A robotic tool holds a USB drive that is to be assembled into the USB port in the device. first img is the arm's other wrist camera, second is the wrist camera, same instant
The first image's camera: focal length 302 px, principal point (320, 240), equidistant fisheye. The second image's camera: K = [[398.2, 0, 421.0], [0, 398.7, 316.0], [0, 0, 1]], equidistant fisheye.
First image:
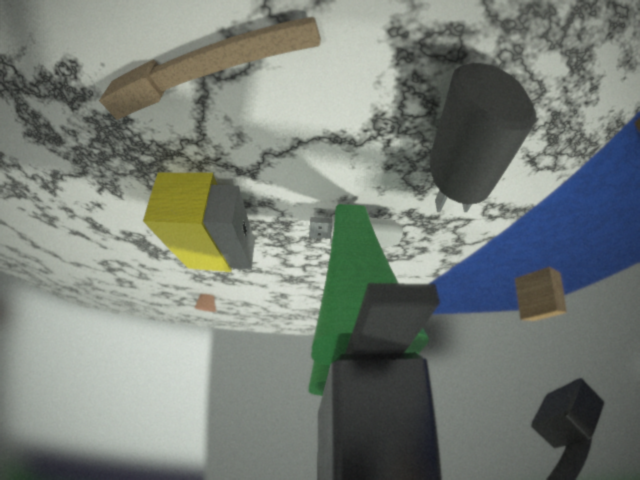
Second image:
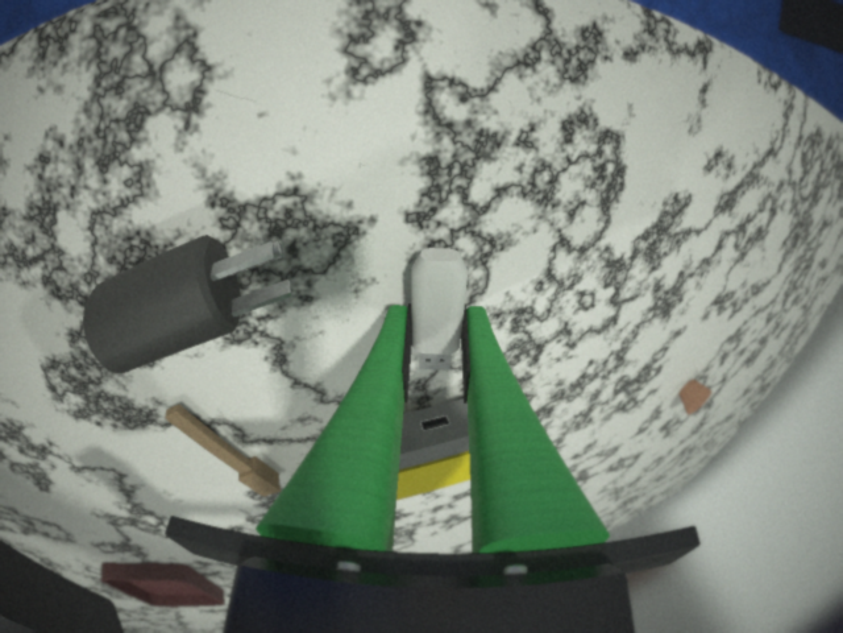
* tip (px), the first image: (309, 227)
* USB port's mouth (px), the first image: (244, 229)
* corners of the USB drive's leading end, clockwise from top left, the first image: (310, 216), (310, 222), (308, 237), (309, 232)
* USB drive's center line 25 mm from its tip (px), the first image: (354, 230)
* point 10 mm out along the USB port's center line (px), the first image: (262, 230)
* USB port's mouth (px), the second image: (435, 423)
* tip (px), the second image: (434, 365)
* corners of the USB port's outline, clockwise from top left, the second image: (420, 422), (446, 415), (449, 423), (423, 430)
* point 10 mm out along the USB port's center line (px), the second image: (436, 410)
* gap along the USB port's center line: 36 mm
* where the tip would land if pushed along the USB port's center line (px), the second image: (431, 418)
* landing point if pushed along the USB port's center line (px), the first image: (245, 223)
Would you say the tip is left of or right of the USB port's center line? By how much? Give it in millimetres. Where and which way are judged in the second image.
2 mm left
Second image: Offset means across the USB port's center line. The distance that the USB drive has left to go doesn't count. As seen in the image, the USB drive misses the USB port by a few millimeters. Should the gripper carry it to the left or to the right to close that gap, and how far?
To the right, 2 mm
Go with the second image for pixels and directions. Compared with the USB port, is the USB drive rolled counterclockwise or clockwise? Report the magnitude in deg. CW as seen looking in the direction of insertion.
19° clockwise
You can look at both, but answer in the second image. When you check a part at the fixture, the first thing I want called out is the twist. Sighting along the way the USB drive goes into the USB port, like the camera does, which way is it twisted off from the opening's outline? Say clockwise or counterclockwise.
clockwise
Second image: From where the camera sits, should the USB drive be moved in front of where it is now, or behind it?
in front
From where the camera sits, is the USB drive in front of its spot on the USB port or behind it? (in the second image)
behind
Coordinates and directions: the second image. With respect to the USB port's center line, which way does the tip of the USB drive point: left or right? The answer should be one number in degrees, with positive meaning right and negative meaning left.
0
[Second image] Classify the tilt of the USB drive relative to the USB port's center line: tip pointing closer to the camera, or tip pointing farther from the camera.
farther
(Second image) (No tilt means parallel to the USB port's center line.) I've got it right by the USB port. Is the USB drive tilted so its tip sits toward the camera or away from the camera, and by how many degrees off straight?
Tip away from the camera, 2°
